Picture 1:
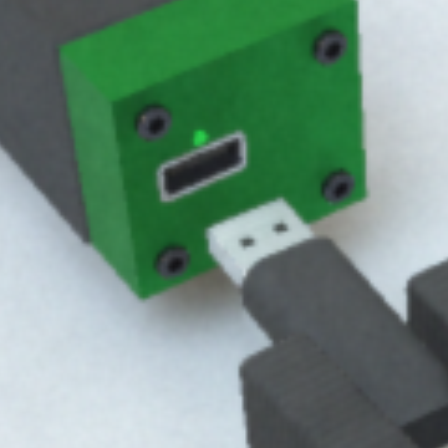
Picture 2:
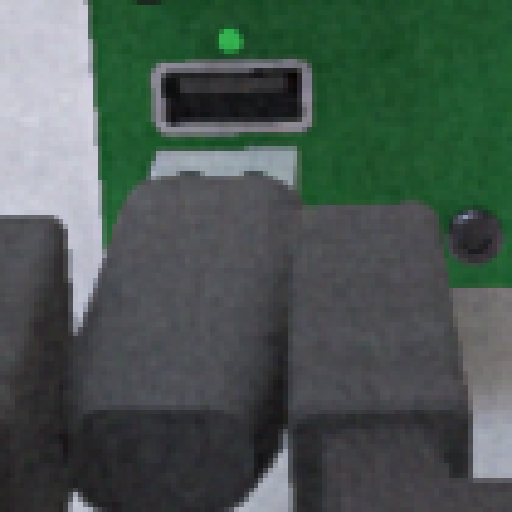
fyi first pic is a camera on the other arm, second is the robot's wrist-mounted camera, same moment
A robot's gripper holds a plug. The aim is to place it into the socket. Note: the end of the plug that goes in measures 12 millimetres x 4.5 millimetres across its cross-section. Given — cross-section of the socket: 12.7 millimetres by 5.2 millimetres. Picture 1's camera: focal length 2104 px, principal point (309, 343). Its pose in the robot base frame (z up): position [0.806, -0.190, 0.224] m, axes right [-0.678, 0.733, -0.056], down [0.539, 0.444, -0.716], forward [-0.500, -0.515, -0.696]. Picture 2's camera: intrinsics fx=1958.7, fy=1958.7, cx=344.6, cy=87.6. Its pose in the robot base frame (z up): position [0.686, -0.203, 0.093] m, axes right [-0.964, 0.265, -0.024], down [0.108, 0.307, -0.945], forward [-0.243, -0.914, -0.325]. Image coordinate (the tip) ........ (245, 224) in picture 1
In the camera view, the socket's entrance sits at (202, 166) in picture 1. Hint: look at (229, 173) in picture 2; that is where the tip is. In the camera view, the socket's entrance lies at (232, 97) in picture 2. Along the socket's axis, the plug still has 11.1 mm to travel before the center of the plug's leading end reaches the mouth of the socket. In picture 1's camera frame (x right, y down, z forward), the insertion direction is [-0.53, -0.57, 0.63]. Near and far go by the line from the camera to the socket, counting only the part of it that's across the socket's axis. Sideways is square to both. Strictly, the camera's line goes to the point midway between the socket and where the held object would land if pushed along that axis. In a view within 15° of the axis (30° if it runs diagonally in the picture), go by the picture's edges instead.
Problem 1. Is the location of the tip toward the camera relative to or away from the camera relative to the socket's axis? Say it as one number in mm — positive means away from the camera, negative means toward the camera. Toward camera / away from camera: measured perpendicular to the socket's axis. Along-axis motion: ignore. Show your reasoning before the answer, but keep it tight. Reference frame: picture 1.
Picture 1: tip at (245, 224), socket at (202, 166)
Picture 2: tip at (229, 173), socket at (232, 97)
Let g be the gap along the axis, d the offset away from picture 1's camera, and s the offset to the right in picture 1
s ≈ -1.4 mm
In picture 1 it looks 9.9 mm out along the axis: 0.72 g + 0.7 d = 9.9
In picture 2 it looks 0.6 mm across the axis (right is positive): 0.62 d + 0.79 s = 0.6
Solving: g = 11.1 mm, d = 2.8 mm
Final answer: 2.8
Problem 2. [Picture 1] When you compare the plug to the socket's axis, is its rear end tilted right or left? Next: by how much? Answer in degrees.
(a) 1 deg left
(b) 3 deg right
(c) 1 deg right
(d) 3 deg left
d
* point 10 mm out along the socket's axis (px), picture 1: (238, 203)
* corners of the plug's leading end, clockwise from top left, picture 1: (206, 227), (281, 196), (283, 220), (208, 251)
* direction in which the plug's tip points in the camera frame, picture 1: [-0.50, -0.59, 0.63]
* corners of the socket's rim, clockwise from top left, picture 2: (160, 71), (302, 67), (304, 122), (163, 125)
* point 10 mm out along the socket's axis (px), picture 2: (227, 135)
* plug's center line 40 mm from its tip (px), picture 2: (174, 403)
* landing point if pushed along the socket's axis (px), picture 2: (235, 128)
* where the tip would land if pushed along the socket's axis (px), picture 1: (205, 182)
